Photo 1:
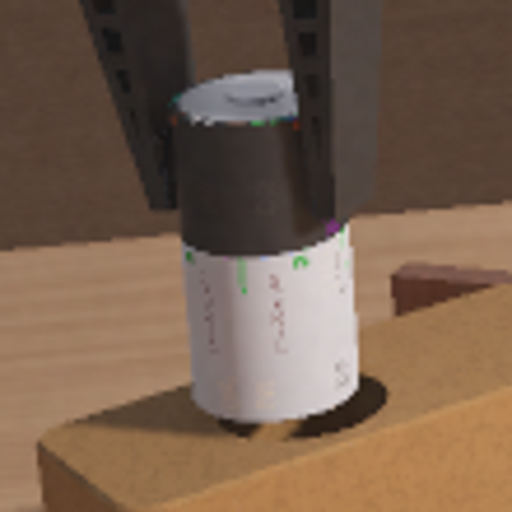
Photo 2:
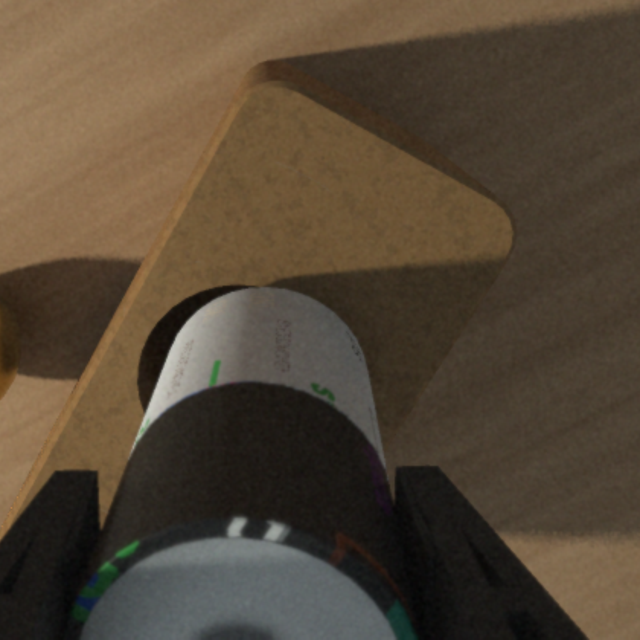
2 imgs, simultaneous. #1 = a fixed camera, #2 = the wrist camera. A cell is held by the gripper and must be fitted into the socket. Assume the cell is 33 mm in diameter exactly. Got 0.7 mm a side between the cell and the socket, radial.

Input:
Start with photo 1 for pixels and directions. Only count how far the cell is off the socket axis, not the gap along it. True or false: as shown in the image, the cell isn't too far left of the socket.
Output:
False
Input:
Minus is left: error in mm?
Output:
-4.6 mm
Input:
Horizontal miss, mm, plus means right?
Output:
-4.6 mm
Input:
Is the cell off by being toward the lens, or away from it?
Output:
Away from the lens, 1.3 mm.
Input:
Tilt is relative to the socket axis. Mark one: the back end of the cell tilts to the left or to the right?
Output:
right
